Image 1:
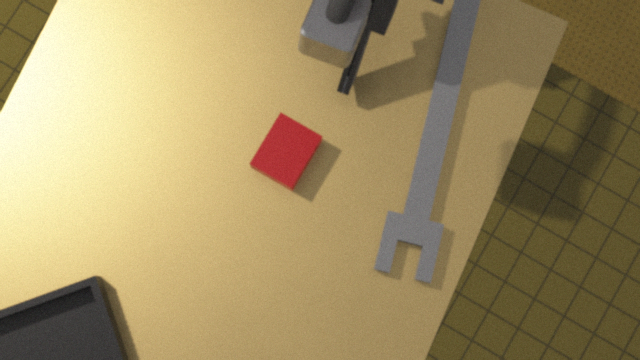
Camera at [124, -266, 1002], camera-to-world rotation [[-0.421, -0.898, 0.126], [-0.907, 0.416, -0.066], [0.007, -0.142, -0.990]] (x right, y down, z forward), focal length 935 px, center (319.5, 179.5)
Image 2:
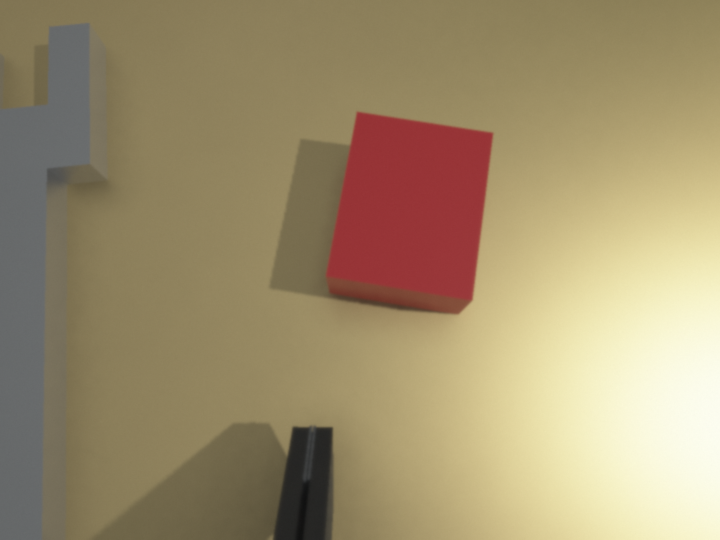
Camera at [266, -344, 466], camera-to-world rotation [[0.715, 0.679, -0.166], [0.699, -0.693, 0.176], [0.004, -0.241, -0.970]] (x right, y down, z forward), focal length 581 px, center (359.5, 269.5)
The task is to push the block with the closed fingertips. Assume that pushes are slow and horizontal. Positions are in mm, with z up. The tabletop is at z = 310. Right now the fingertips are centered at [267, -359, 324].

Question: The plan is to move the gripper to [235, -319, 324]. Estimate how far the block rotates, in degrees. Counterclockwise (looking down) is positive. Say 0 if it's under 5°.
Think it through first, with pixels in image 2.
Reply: The push goes from [313, 465] to [339, 255].
In image 2, it goes mostly up.
The center of mass is at [408, 215]. Projected to the push's height, it's at [410, 210].
The push's line passes left of the center of mass.
Pushing up, left of the center of mass, turns it clockwise.
Answer: -20

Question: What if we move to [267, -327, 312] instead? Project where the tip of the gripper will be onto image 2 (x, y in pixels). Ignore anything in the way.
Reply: [405, 368]

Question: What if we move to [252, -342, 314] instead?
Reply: [326, 369]
